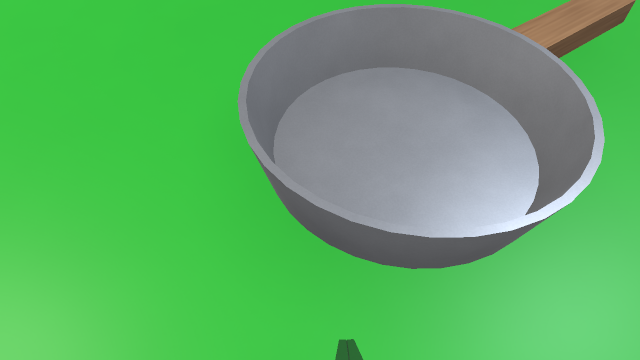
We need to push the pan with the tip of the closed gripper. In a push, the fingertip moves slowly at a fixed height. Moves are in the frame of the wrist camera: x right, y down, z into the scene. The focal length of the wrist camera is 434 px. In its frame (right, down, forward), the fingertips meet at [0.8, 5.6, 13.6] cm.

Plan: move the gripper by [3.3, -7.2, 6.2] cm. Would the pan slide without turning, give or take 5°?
Yes

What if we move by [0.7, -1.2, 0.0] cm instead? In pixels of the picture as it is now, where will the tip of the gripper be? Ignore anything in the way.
[367, 320]

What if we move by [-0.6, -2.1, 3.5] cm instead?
[325, 269]

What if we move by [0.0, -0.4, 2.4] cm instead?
[342, 320]
